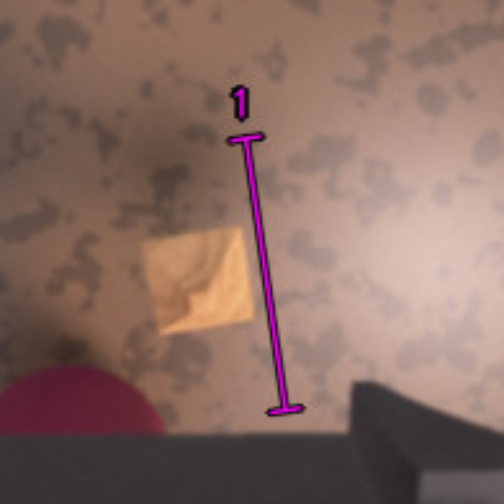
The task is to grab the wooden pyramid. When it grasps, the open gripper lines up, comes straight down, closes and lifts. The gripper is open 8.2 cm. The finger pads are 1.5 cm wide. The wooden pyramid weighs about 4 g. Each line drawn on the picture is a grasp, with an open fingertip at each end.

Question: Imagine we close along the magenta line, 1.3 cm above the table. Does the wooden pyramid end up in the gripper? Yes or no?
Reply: No
